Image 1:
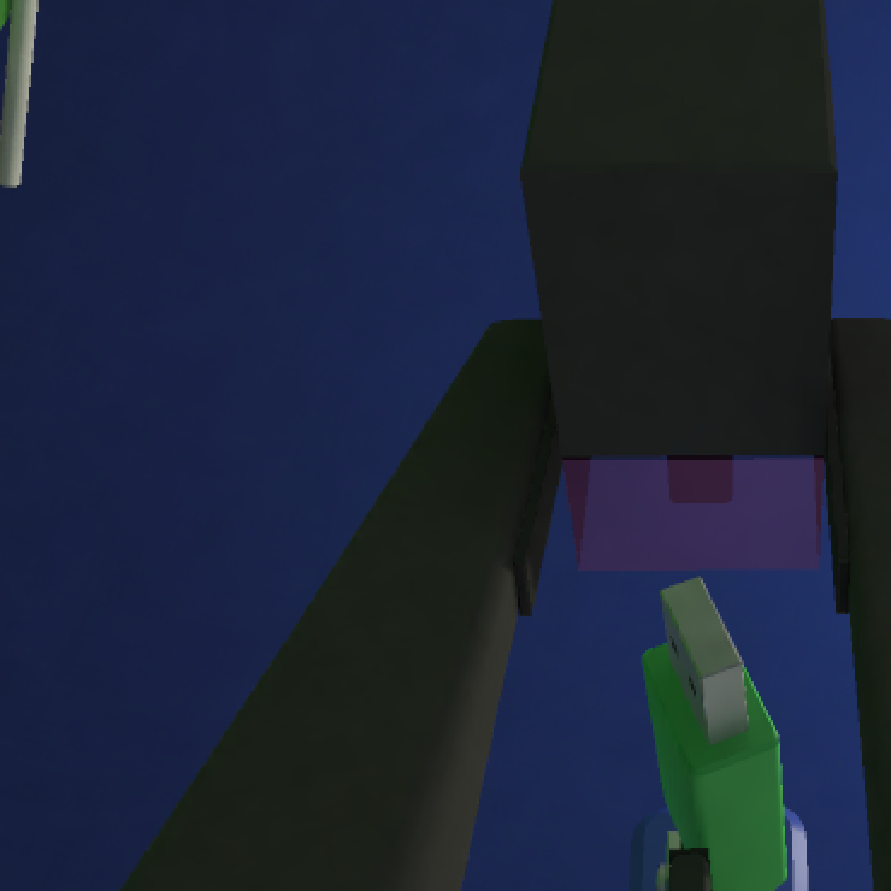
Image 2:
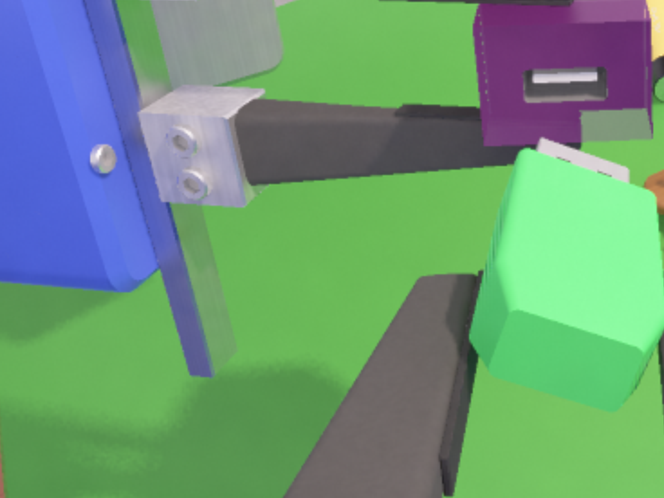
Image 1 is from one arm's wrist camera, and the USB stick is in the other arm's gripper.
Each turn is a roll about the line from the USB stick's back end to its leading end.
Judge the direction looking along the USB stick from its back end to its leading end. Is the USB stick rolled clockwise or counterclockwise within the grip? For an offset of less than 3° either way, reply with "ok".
clockwise

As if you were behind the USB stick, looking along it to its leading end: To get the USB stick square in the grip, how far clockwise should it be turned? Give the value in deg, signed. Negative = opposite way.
-21

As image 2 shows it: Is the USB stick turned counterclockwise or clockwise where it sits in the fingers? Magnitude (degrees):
21° clockwise
